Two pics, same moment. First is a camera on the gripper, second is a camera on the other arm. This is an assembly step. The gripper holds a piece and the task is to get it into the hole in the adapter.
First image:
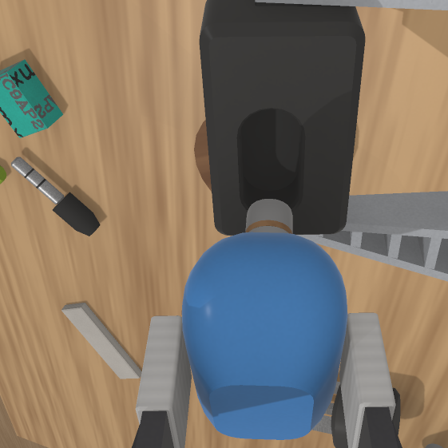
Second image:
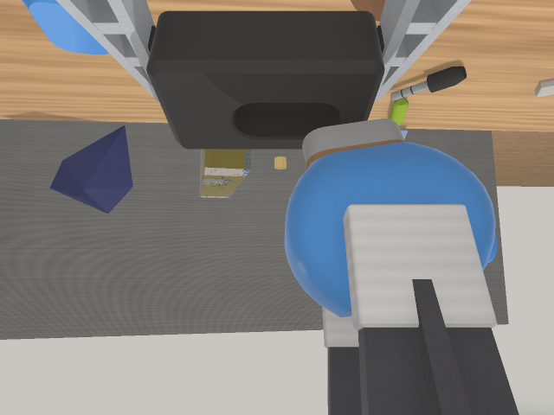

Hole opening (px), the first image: [271, 167]
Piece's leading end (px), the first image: [270, 233]
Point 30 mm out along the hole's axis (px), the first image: [273, 253]
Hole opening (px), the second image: [286, 122]
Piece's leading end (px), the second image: [349, 134]
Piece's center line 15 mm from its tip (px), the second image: [363, 180]
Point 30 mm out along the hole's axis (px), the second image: [288, 217]
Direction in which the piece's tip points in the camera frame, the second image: [-0.17, -0.91, 0.39]
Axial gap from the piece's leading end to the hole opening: 4 mm
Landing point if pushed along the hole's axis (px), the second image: [348, 123]
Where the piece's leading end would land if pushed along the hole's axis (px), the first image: [269, 223]
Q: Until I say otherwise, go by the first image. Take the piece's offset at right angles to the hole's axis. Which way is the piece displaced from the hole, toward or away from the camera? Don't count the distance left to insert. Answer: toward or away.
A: away
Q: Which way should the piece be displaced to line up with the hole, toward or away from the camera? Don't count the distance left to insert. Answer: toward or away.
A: toward
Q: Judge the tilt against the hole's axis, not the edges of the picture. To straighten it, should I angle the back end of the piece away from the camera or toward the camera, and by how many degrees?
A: Toward the camera, 10 degrees
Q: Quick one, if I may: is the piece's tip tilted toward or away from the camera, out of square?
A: Toward
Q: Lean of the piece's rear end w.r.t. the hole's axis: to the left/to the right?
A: Left
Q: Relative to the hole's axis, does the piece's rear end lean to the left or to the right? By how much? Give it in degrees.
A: 3° left
